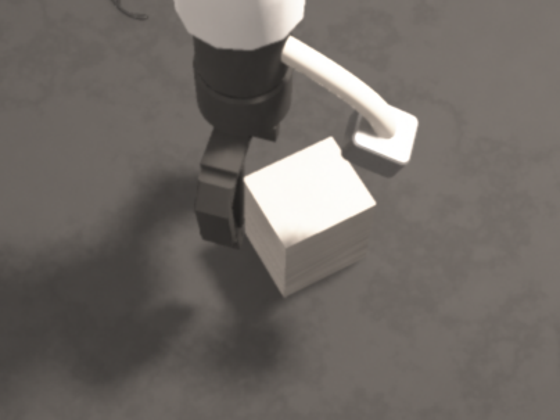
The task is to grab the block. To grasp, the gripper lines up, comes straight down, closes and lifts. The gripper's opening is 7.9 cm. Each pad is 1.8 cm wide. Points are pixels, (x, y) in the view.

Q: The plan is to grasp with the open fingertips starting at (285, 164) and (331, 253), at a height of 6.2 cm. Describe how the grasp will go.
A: It's held firmly, and lifts cleanly.
